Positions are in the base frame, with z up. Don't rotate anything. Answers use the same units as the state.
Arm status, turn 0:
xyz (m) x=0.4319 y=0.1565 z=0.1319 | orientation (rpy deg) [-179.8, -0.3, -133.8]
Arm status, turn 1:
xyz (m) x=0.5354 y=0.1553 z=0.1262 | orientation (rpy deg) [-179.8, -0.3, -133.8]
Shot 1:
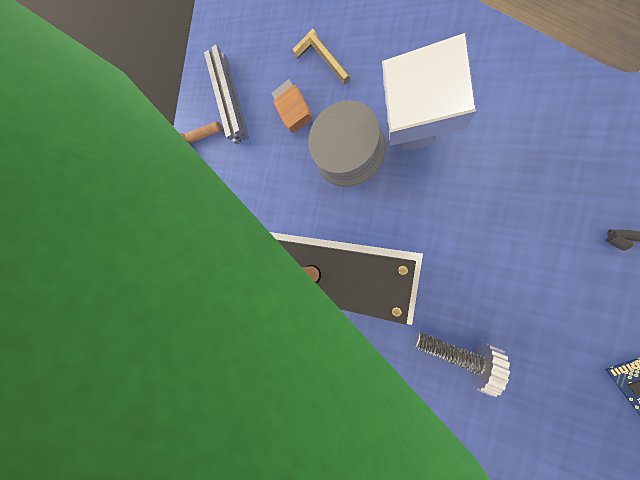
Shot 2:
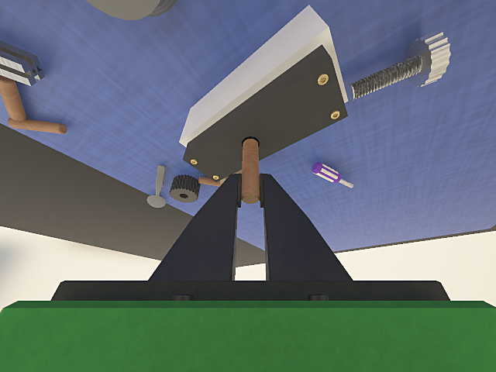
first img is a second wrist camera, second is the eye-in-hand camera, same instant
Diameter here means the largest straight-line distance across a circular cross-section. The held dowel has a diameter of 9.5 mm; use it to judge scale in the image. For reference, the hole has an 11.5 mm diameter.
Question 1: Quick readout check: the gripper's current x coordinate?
0.5354
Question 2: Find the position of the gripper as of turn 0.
x=0.4319 y=0.1565 z=0.1319
